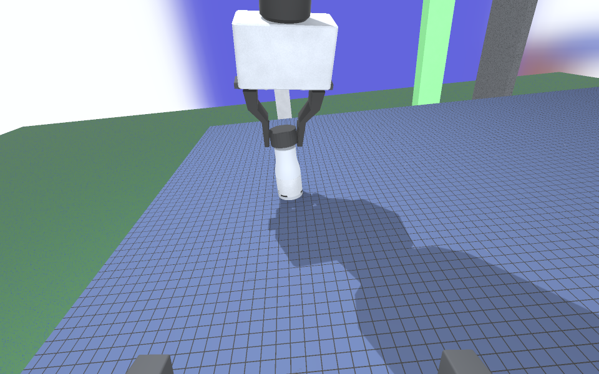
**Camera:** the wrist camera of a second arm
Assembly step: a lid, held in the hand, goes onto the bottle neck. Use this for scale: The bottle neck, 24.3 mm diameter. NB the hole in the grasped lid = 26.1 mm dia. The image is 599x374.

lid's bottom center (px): (284, 143)
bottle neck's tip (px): (284, 146)
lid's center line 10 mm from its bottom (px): (283, 134)
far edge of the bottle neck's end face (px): (284, 143)
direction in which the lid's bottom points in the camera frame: [0.13, 0.86, 0.49]
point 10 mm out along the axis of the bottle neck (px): (283, 138)
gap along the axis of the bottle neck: 4 mm
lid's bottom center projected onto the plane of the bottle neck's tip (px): (284, 146)
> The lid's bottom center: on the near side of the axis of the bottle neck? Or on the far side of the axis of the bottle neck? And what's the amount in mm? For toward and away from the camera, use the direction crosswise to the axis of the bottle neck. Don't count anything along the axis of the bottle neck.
Hard to tell from this view: probably between 7 mm to the near side and 7 mm to the far side. A closer look or another angle would help.
